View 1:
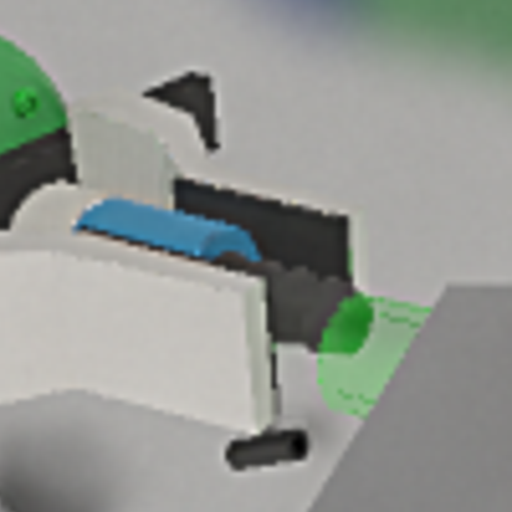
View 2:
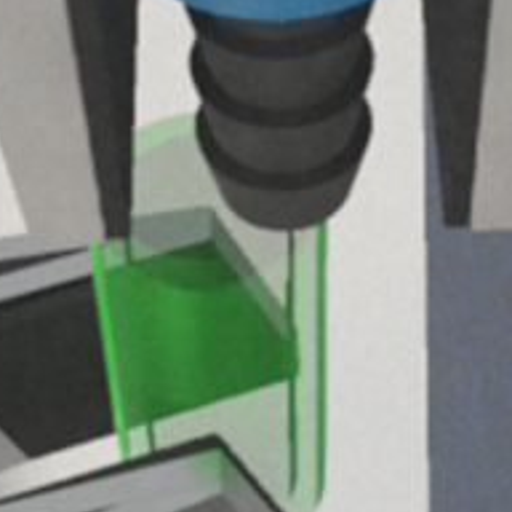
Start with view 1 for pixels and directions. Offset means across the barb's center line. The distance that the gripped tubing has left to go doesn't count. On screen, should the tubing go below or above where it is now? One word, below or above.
above
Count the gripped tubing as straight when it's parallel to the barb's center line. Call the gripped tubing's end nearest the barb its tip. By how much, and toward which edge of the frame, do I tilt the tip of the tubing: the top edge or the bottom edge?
2° toward the top edge
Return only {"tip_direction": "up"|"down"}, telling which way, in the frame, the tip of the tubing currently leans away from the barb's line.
{"tip_direction": "down"}
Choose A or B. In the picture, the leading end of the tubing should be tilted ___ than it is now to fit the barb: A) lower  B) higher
B
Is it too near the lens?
Yes
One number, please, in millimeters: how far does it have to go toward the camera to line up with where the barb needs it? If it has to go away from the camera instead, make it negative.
-4 mm
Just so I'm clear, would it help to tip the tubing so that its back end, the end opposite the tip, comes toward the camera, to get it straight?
No
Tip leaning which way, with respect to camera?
Away from the camera.
